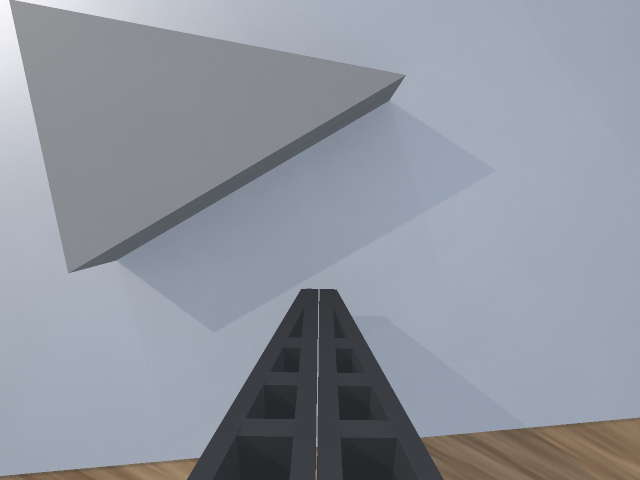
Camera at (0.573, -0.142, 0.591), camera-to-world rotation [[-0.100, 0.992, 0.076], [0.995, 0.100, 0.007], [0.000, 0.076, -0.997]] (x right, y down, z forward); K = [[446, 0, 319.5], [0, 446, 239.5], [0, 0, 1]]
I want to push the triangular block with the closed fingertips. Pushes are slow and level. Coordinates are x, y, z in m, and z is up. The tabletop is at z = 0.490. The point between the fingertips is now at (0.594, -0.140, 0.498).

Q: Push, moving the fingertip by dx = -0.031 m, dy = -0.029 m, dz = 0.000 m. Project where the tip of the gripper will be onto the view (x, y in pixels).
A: (191, 142)

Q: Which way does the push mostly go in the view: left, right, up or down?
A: up

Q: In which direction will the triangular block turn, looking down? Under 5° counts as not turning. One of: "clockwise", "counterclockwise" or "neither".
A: neither
